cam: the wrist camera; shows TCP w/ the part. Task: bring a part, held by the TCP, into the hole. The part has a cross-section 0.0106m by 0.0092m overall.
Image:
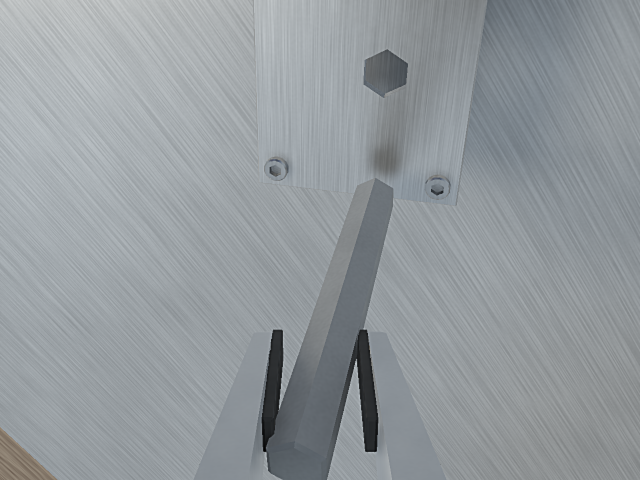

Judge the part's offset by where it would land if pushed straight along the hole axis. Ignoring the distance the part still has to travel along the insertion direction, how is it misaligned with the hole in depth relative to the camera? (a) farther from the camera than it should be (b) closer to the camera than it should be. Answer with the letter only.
a
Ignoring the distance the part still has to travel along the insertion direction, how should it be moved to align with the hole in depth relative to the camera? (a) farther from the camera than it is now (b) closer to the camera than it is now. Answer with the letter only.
b
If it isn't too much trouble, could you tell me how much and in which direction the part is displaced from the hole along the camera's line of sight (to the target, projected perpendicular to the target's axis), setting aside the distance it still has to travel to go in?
27.0 mm away from the camera
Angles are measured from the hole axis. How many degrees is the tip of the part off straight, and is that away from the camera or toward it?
2°, toward the camera
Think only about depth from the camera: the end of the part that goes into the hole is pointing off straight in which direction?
Toward the camera
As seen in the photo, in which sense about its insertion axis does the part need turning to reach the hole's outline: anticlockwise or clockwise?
clockwise
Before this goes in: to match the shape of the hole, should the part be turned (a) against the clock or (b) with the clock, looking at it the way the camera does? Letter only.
b
